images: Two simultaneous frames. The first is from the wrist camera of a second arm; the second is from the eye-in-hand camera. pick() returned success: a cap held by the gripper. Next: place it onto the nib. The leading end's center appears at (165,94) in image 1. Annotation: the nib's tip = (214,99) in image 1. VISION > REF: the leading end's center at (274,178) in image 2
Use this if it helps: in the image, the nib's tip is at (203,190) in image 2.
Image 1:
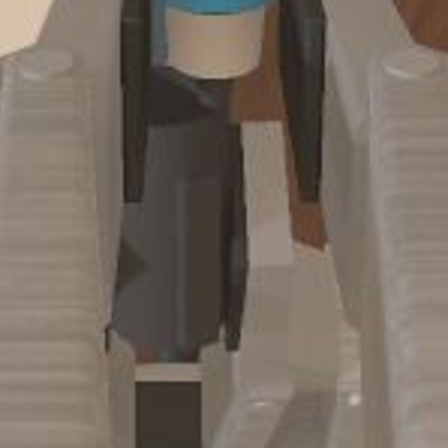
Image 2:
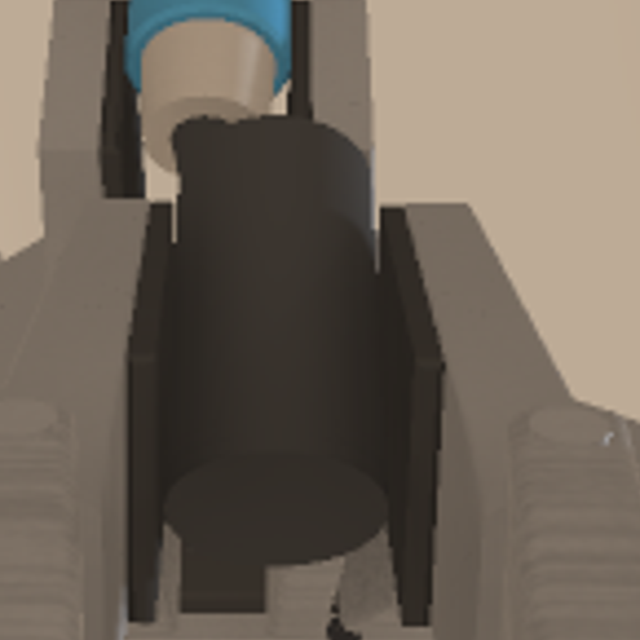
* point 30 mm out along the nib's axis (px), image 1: (212,293)
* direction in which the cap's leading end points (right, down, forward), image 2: [0.01, -0.75, 0.66]
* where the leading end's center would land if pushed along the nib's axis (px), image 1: (165,90)
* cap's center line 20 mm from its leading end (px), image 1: (166,225)
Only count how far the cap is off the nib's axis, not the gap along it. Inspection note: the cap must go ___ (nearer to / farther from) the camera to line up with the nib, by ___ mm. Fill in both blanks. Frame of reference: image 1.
Nearer to, 2.3 mm
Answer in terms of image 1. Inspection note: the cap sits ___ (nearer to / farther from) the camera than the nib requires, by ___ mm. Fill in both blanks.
Farther from, 2.3 mm
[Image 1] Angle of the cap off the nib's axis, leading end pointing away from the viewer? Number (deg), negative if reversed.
0.0
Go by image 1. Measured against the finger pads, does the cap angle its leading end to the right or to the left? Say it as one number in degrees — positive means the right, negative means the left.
0.0
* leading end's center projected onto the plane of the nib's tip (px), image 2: (274,173)
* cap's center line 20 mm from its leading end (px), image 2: (275,364)
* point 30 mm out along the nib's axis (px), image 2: (194,479)
